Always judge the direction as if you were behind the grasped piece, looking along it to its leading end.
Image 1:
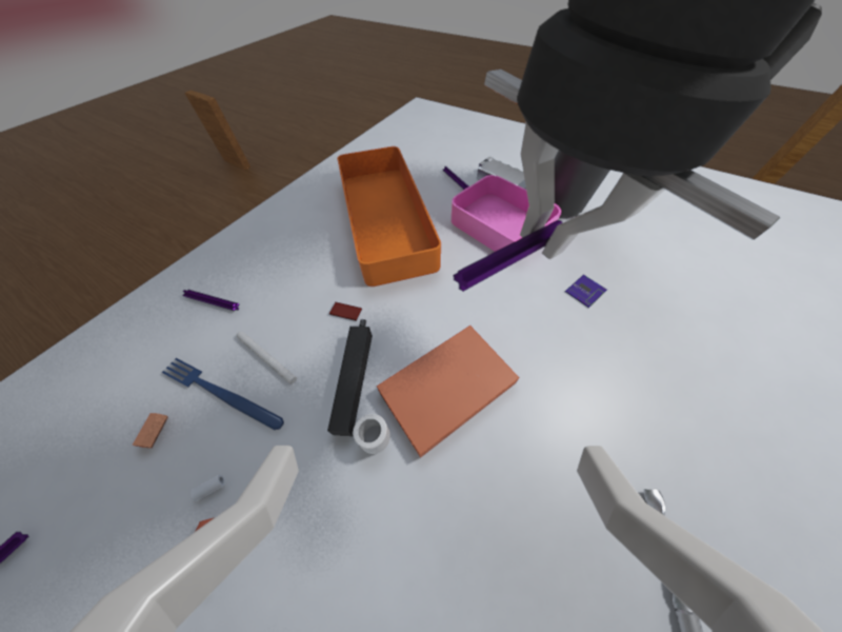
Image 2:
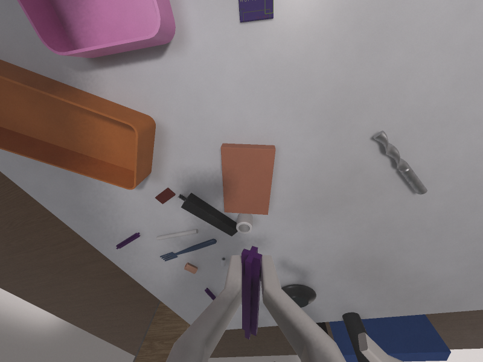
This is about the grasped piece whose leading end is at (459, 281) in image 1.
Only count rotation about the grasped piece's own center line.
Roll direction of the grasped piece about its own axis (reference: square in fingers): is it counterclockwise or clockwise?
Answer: Clockwise
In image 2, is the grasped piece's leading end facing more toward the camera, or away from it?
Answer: Away
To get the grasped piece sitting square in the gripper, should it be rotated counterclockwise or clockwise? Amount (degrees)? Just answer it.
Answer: Counterclockwise, 23 deg
